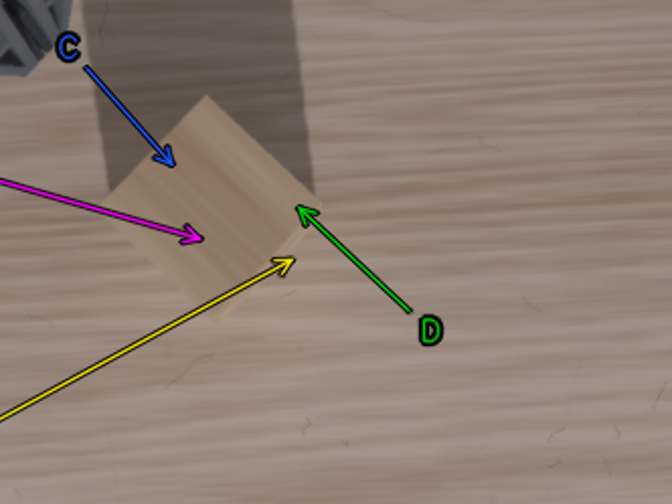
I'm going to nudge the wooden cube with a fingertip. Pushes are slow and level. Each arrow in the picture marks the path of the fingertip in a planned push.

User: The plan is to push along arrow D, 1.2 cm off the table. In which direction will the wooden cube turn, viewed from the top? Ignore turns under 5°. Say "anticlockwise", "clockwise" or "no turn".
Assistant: anticlockwise
